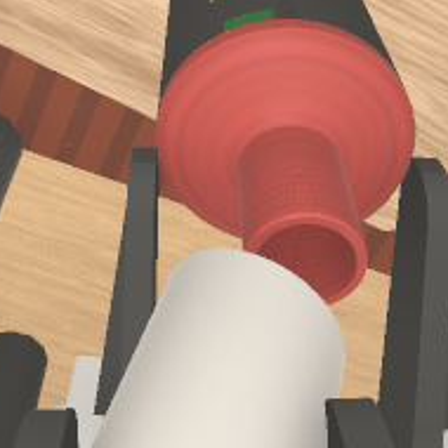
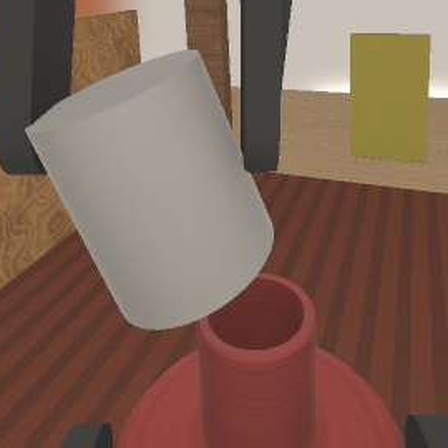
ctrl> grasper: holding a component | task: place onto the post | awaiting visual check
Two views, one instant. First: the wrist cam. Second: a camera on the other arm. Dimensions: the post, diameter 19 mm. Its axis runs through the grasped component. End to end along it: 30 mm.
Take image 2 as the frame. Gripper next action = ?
Swing the component's back end 20° right, pivoting on its leading end. Shift the component 9 mm right. Then push it straight on.

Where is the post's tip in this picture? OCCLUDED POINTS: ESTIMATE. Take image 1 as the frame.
(305, 264)

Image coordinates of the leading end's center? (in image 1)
(252, 321)

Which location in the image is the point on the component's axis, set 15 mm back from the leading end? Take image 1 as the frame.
(217, 435)

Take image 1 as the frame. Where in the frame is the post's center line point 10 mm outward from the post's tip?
(316, 327)

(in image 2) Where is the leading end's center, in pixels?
(198, 260)

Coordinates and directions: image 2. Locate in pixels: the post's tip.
(255, 310)

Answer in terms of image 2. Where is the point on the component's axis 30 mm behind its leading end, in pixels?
(116, 88)

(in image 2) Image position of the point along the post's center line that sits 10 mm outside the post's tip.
(254, 253)

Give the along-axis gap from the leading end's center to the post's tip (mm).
9 mm

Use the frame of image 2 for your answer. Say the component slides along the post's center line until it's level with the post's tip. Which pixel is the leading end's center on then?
(200, 313)

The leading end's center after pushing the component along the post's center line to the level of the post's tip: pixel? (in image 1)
(248, 263)
